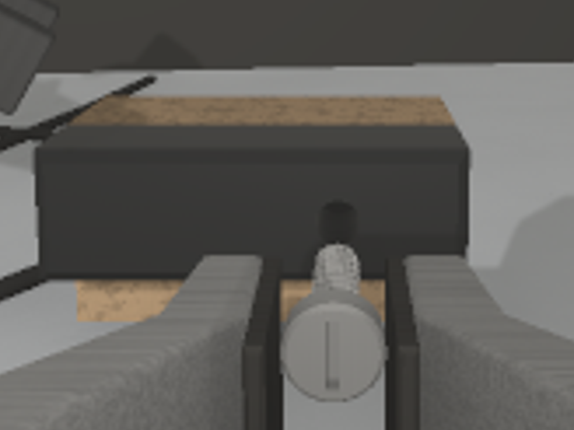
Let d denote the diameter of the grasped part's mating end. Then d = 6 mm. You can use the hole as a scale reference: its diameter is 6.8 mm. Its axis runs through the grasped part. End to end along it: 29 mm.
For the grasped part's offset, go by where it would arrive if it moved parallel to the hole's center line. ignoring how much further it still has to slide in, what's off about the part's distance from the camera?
it's too far

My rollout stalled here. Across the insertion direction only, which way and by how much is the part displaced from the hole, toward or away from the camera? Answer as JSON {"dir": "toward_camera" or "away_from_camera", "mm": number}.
{"dir": "away_from_camera", "mm": 1.1}
